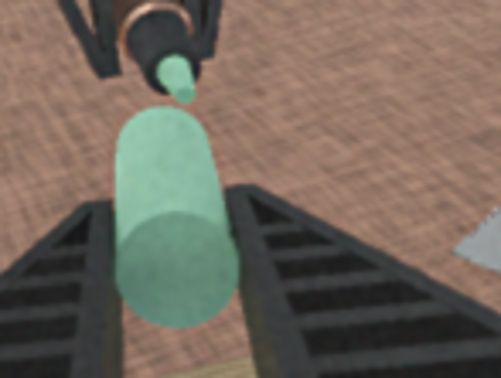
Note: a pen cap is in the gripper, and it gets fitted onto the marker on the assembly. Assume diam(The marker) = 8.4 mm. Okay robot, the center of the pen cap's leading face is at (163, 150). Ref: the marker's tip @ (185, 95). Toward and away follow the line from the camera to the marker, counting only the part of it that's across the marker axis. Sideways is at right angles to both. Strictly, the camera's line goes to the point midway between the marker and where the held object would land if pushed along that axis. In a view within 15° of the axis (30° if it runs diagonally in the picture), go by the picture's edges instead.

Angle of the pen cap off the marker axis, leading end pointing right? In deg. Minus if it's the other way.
4

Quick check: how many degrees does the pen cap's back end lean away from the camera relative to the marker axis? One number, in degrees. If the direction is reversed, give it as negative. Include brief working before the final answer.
If it were straight, the pen cap would be seen about 38° from end-on
It's seen about 18° from end-on
Its back end leans 38 - 18 = 20° toward the camera, so its leading end points away from the camera
Answer: -20

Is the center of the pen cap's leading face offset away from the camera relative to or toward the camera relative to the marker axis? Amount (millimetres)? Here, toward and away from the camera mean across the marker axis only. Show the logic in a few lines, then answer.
Leading end at (163, 150), marker at (185, 95)
Gap along the axis ≈ 5.1 mm
Pushed straight on, it lands at (153, 127)
Its miss has a component of 15.8 px away from the camera
Scale that way ≈ 6.53 px/mm
Offset = 15.8 / 6.53 = 2.4 mm
Answer: 2.4 mm away

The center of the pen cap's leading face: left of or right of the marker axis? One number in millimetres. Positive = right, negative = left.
-5.3

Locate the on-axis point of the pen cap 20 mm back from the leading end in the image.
(170, 211)

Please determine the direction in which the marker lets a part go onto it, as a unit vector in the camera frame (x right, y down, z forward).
[-0.19, -0.45, 0.87]

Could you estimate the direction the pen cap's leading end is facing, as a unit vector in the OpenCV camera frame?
[0.02, -0.17, 0.99]

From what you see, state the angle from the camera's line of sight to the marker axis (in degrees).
36
